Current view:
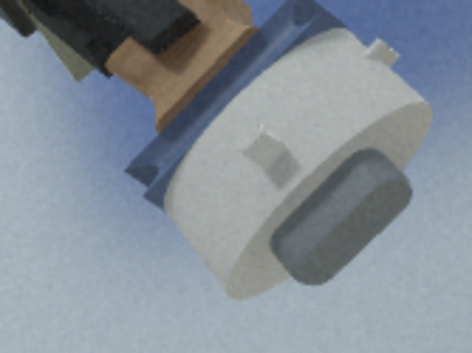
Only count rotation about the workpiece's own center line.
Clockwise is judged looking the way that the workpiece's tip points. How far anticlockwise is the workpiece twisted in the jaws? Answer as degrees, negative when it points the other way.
-16

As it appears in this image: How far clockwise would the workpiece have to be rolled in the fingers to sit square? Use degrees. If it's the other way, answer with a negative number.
16
